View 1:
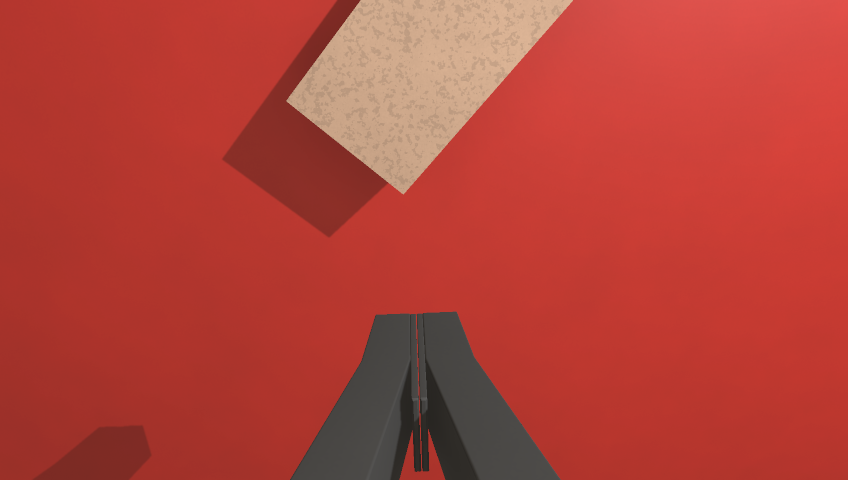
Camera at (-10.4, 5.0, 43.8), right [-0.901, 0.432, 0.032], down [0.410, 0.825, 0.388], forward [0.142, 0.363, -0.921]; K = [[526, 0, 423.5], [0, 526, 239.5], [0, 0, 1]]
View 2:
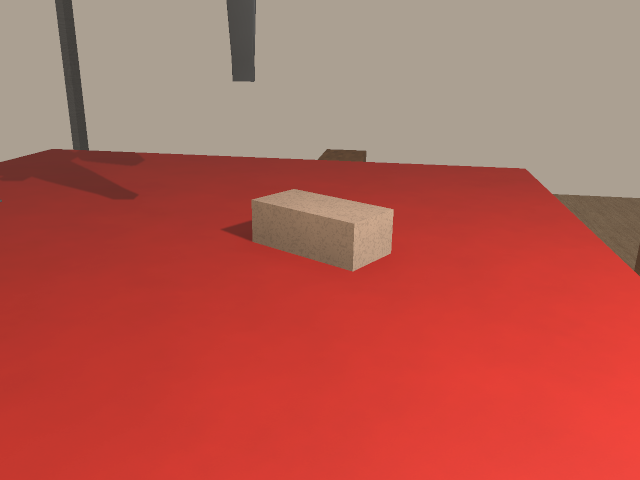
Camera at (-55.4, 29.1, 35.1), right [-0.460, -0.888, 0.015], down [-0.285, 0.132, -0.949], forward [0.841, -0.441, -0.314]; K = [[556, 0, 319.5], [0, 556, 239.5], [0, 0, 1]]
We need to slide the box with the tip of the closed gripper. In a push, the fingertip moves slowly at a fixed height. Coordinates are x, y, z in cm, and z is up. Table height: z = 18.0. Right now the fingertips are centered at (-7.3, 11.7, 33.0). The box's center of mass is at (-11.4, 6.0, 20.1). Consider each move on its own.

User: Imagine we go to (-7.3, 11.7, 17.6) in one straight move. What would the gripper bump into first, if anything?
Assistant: The box

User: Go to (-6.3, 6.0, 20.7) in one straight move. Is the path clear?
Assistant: No.

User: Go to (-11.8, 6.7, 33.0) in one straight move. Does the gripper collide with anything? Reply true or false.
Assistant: false

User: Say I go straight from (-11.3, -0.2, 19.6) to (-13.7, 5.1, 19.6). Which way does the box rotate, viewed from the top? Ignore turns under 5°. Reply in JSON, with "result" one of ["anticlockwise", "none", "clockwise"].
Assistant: {"result": "clockwise"}

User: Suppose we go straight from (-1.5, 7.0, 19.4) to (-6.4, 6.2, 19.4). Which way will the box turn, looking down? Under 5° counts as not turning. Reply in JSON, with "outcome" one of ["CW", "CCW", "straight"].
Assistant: {"outcome": "straight"}

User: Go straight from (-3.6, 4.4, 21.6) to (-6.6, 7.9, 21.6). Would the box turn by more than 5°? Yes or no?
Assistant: Yes

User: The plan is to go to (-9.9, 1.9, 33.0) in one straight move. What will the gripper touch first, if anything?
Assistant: Nothing

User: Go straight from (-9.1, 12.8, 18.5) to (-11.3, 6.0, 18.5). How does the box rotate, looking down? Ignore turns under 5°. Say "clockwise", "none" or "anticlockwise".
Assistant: clockwise

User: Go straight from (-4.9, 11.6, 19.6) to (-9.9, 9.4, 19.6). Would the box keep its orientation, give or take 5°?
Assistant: No

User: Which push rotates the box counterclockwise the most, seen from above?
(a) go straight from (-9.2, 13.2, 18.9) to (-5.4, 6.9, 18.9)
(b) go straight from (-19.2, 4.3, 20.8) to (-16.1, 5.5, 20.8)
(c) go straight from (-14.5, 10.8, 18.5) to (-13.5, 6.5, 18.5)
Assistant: (c)
